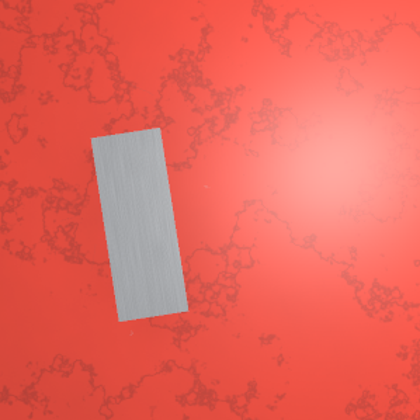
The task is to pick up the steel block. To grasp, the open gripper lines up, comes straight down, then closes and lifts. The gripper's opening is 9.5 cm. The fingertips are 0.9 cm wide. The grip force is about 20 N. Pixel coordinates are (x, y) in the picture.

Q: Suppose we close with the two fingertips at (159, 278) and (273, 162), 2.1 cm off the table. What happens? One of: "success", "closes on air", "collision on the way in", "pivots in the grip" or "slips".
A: collision on the way in
